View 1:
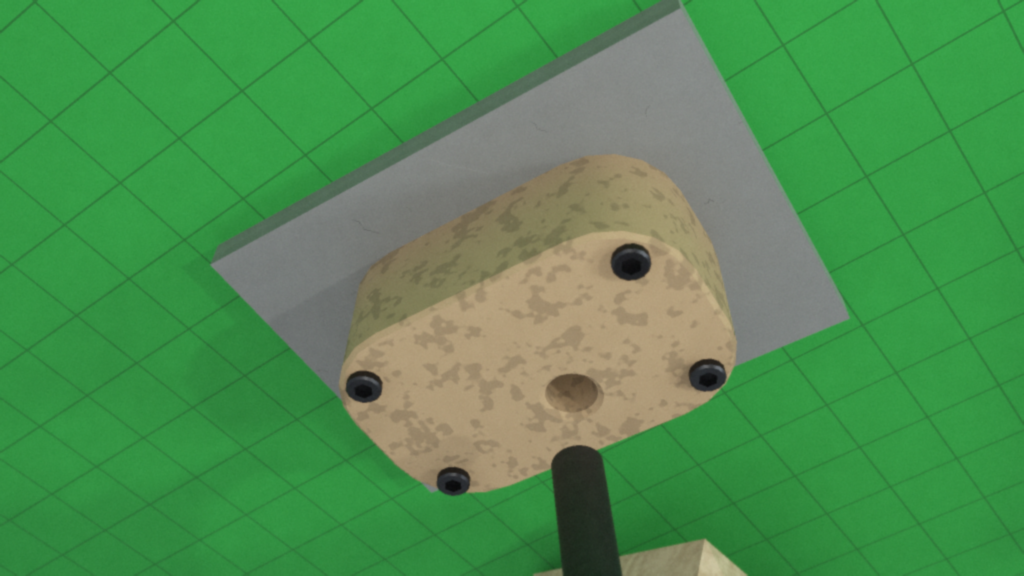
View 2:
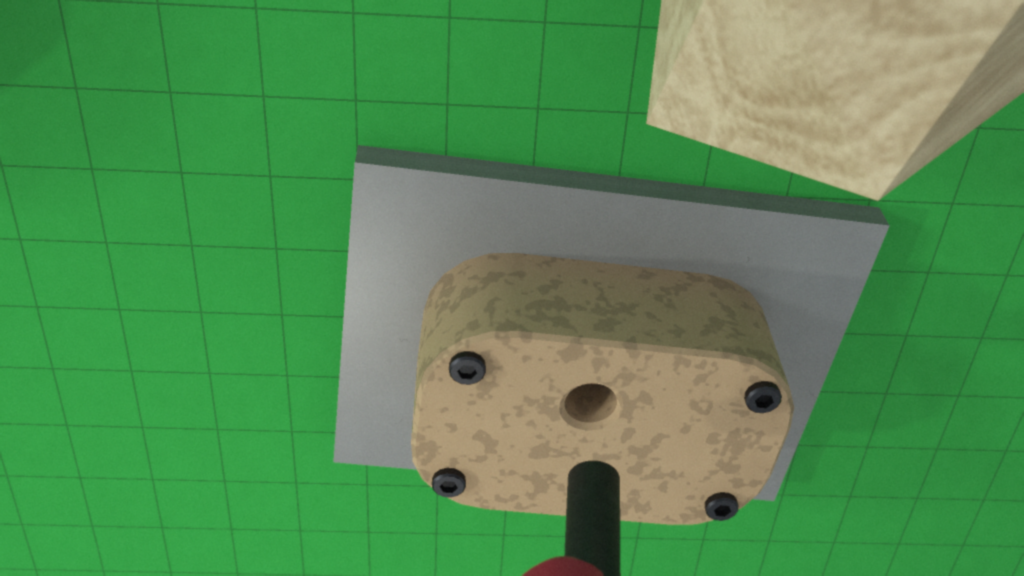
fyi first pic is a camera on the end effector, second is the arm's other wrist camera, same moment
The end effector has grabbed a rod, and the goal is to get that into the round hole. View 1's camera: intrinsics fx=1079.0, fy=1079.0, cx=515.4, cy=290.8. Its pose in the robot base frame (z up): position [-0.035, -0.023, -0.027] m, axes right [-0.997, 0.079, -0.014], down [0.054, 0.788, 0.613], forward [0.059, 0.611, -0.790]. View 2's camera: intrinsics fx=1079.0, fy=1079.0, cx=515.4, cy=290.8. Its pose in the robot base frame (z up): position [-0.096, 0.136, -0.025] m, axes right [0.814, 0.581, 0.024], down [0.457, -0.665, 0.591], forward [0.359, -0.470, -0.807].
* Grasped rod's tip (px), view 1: (577, 464)
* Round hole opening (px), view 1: (571, 397)
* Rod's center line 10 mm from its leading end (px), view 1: (586, 529)
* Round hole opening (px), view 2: (591, 406)
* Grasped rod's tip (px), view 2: (593, 478)
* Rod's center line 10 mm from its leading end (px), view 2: (592, 547)
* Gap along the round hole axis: 11.9 mm
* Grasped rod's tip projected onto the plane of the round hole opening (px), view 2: (585, 408)
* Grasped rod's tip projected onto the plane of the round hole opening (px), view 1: (574, 393)
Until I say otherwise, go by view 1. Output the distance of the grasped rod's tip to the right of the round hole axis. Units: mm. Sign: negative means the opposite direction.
0.3
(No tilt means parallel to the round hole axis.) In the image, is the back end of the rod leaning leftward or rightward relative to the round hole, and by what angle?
Rightward, 4°
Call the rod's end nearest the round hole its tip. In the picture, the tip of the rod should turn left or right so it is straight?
right
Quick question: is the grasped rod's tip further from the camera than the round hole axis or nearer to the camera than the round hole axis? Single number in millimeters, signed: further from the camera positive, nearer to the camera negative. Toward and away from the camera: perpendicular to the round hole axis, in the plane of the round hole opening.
-0.6
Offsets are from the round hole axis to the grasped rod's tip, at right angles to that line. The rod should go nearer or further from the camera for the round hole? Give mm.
Further, 0.6 mm.
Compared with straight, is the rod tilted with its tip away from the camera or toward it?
It's tilted with its tip away from the camera.
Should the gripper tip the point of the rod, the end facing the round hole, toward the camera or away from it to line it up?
Toward the camera
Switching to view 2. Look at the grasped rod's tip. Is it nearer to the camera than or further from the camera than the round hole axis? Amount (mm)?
0.2 mm further
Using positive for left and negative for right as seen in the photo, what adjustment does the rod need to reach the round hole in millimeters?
-0.7 mm
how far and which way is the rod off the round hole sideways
0.7 mm left
